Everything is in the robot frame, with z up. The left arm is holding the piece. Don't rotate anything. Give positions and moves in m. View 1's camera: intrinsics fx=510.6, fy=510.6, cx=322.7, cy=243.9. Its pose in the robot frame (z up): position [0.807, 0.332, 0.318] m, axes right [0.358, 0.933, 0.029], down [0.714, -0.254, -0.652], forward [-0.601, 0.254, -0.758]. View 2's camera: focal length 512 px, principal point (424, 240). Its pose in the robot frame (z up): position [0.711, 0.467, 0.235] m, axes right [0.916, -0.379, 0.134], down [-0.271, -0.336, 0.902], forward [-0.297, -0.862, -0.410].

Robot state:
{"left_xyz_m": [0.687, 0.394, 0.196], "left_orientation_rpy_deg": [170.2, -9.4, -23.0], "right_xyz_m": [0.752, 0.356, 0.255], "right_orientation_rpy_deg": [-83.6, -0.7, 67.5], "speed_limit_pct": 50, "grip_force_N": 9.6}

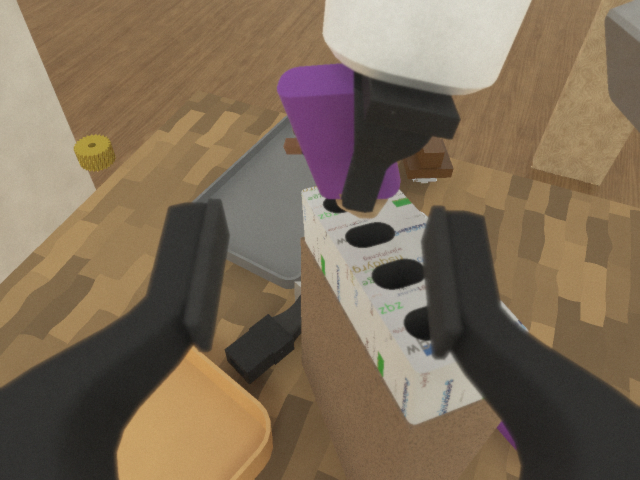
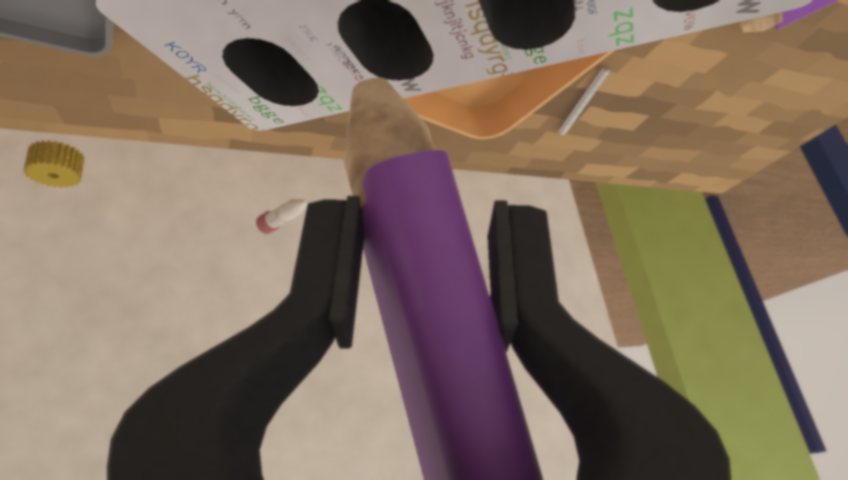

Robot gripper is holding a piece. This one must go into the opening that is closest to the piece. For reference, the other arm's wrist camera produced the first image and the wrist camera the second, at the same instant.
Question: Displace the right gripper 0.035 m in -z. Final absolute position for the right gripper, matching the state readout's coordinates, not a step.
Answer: [0.752, 0.356, 0.220]
